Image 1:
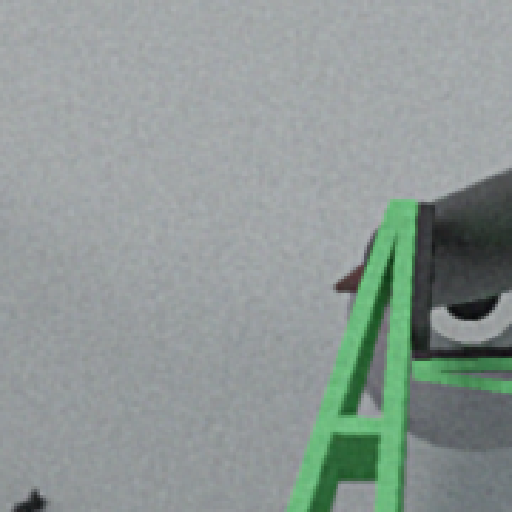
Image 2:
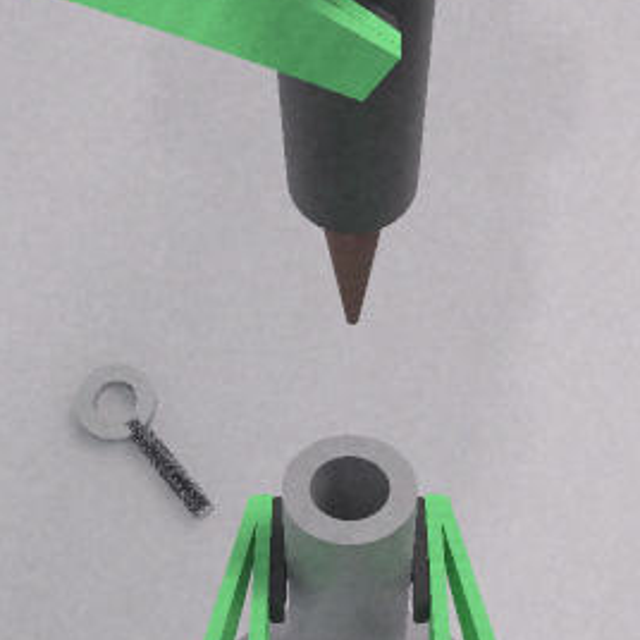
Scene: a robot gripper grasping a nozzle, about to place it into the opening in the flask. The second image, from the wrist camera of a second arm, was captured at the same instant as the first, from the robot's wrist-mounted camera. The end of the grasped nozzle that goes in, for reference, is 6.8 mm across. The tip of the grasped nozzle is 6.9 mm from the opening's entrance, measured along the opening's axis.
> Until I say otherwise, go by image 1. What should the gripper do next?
Swing the nozzle's back end 21° left, pivoting on its leading end. Move the nozzle 17.3 mm right. Then push it straight in.
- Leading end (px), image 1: (338, 287)
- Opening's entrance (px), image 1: (470, 291)
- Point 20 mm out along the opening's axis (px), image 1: (468, 277)
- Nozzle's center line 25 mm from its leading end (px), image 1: (395, 268)
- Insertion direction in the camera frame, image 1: [-0.01, 0.19, 0.98]
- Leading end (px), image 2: (352, 319)
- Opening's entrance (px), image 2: (349, 487)
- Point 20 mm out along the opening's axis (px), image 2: (350, 354)
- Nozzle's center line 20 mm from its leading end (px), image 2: (352, 233)
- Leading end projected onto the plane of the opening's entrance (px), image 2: (351, 362)
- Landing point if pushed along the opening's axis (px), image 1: (343, 292)

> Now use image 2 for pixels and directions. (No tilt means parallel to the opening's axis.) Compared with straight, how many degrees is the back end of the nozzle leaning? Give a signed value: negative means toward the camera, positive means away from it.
-21°

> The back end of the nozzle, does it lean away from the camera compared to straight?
No
